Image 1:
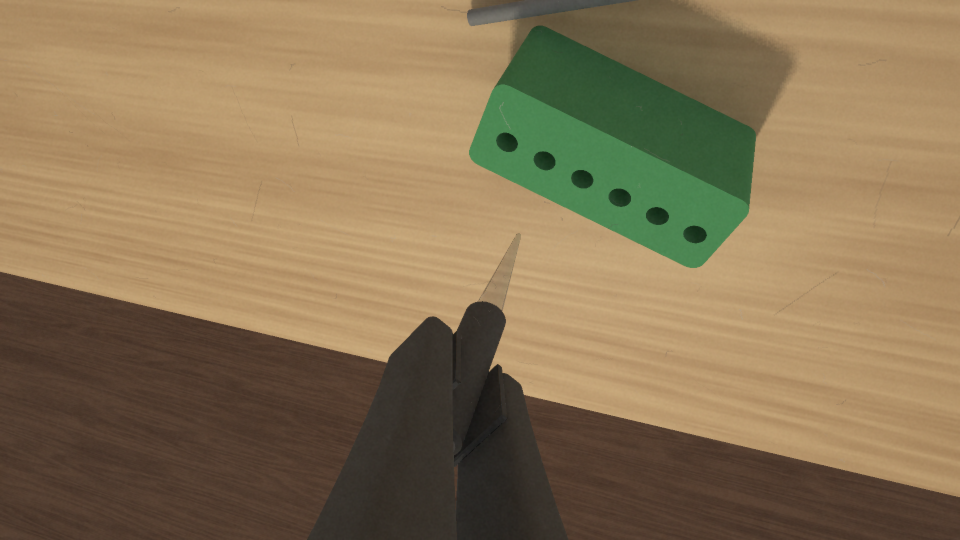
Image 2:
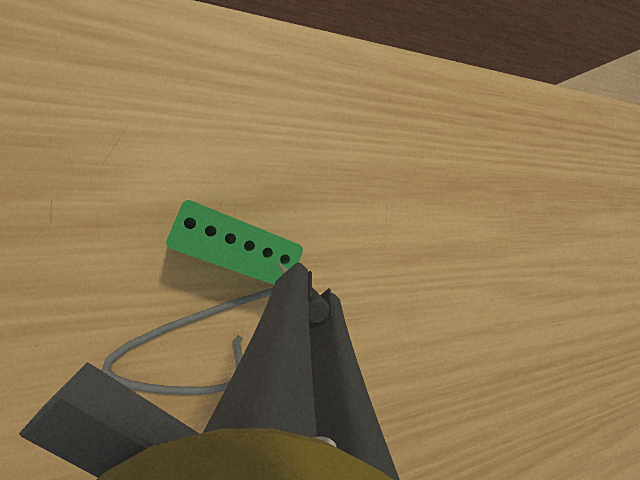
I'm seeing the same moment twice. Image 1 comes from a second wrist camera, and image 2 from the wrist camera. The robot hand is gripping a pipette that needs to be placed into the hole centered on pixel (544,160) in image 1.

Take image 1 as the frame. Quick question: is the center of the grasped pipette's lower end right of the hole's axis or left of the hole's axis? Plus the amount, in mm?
2.2 mm right
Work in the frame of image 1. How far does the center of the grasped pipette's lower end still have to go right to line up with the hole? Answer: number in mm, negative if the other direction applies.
-2.2
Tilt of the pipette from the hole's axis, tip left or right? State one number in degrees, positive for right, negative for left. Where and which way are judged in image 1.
-1
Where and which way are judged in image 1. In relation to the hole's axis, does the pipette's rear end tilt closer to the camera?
Yes
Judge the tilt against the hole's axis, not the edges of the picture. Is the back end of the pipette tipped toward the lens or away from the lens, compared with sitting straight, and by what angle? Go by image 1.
Toward the lens, 11°
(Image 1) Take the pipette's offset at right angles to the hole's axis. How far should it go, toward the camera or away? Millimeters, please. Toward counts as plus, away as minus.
-6.4 mm
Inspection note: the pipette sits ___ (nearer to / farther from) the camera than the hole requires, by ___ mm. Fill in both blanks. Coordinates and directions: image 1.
Nearer to, 6.4 mm
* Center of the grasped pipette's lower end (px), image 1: (518, 235)
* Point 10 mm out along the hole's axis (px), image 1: (536, 178)
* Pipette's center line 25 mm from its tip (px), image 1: (497, 287)
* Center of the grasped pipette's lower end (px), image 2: (278, 264)
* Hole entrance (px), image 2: (267, 252)
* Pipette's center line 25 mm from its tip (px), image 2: (288, 275)
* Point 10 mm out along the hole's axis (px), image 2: (271, 253)
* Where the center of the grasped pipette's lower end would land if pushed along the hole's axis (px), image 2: (261, 260)
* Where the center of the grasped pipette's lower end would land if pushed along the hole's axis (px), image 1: (557, 148)
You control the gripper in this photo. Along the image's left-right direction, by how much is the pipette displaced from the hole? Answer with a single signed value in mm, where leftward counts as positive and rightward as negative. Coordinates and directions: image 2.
+4.2 mm
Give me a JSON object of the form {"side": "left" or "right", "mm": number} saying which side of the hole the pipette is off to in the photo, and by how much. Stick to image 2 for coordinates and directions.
{"side": "left", "mm": 4.2}
